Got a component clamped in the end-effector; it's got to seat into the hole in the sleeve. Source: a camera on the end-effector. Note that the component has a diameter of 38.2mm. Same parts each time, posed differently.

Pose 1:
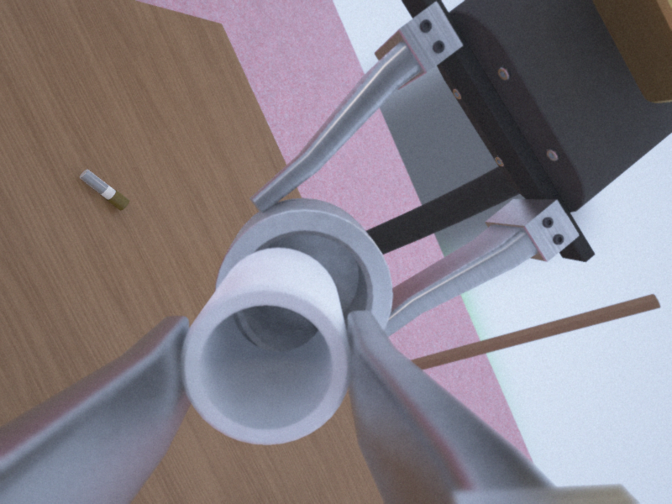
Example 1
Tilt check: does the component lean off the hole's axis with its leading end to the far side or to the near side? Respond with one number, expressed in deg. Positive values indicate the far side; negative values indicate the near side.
3

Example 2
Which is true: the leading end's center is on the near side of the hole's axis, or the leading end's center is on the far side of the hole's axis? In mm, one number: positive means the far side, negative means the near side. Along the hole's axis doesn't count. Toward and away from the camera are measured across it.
3

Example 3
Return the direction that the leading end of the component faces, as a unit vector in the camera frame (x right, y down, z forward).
[-0.05, -0.17, 0.98]

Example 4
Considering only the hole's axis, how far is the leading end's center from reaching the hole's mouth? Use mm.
1 mm

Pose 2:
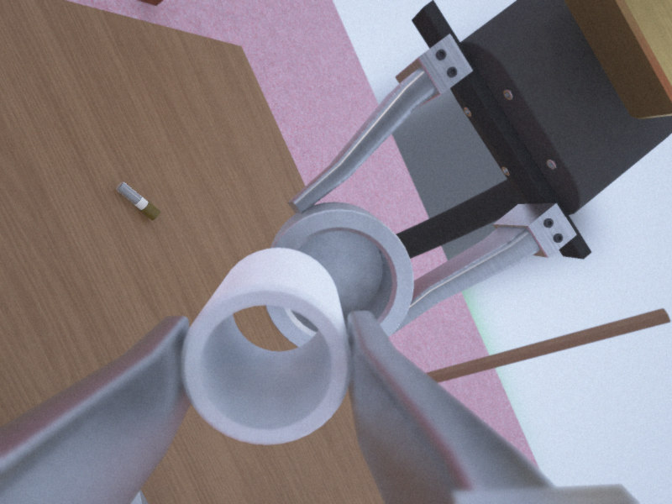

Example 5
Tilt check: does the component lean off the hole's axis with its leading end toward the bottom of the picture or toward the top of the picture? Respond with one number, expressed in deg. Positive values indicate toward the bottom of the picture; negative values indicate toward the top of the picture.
1

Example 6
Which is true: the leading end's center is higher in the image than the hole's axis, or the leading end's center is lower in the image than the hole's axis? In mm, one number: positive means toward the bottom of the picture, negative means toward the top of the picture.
0

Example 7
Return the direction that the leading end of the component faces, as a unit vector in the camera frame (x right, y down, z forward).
[-0.05, -0.17, 0.98]

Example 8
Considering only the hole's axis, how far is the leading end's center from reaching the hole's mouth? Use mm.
27 mm

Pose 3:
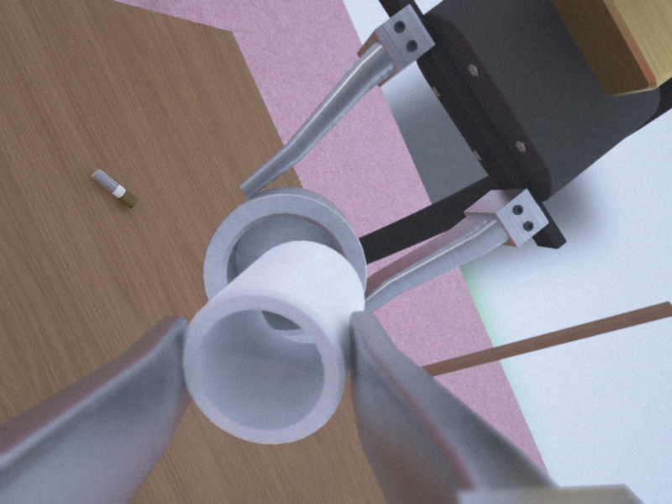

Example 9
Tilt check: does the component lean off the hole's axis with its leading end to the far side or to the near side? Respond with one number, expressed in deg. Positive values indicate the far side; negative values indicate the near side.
-3

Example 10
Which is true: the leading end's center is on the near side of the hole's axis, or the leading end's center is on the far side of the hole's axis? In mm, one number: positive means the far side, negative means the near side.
3

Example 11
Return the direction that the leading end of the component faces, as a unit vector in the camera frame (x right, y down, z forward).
[0.14, -0.24, 0.96]

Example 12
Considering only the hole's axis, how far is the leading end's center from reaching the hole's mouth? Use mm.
Hard to tell from nearly end-on: roughly 3 to 21 mm. A look from the side would settle it.

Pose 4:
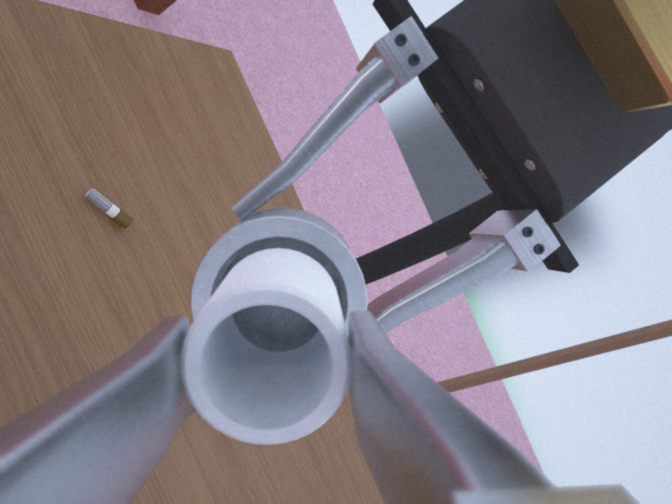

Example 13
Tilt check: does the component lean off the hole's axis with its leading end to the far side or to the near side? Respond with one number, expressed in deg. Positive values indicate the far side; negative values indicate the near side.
0

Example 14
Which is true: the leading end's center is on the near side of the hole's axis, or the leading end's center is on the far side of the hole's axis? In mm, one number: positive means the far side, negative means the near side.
0

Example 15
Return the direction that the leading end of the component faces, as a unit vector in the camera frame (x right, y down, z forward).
[-0.06, -0.17, 0.98]

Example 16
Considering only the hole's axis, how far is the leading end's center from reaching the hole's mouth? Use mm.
3 mm

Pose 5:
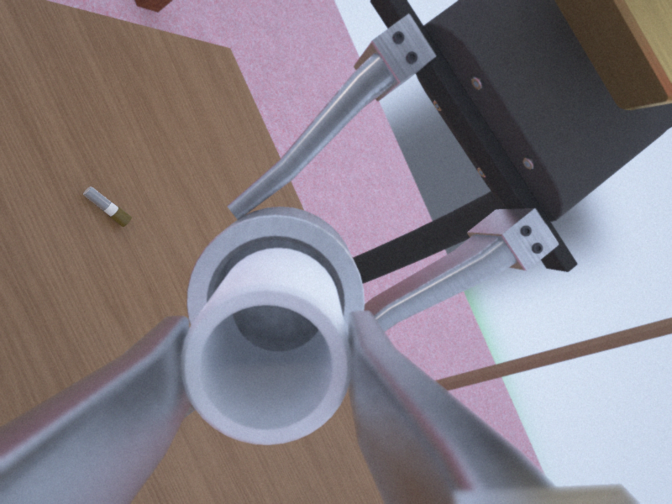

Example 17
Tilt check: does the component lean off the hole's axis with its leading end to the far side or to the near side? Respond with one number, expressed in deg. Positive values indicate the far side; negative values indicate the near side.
0

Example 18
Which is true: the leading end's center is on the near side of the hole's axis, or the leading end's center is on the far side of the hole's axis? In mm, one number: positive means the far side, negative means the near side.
0

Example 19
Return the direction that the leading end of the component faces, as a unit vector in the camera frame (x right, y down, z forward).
[-0.06, -0.17, 0.98]

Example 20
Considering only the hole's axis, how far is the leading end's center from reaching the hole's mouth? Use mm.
2 mm

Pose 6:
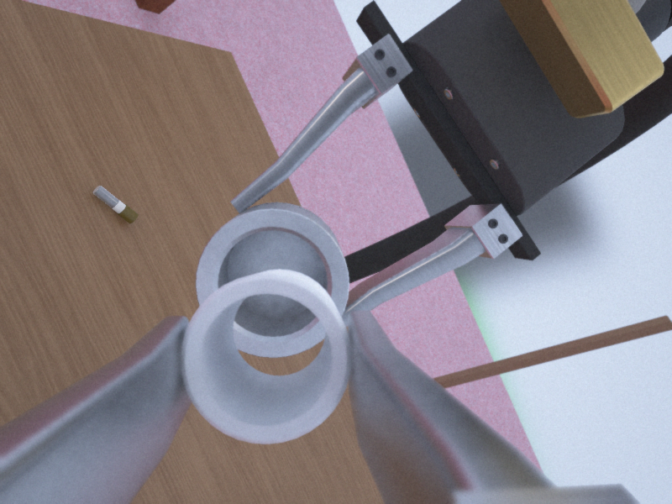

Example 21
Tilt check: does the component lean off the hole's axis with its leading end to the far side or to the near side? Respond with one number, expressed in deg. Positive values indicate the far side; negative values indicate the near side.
11

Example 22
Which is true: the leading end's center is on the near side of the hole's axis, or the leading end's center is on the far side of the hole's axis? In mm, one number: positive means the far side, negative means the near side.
6

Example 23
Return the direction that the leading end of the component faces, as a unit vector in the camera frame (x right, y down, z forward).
[-0.05, 0.01, 1.00]

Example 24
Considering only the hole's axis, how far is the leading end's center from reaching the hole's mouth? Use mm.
Hard to tell from nearly end-on: roughly 12 to 32 mm. A look from the side would settle it.

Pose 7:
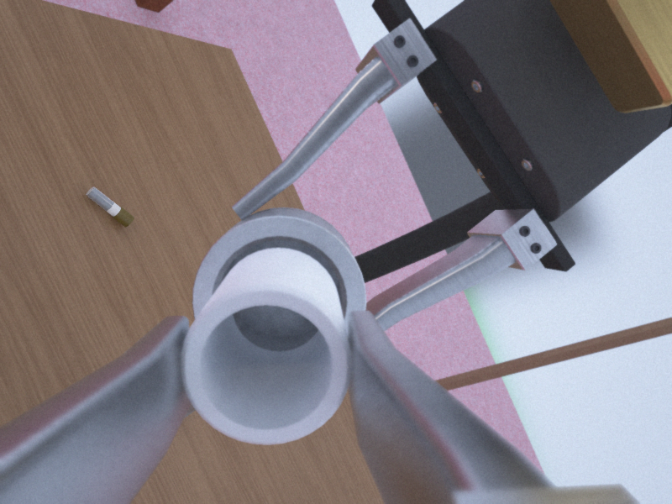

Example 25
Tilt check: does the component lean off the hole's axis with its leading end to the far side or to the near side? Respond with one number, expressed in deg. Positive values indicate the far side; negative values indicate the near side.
0

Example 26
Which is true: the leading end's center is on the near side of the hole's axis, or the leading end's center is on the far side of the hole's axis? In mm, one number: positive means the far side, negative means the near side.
0

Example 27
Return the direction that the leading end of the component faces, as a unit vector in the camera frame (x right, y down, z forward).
[-0.05, -0.17, 0.98]

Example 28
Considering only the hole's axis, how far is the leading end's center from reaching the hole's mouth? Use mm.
5 mm
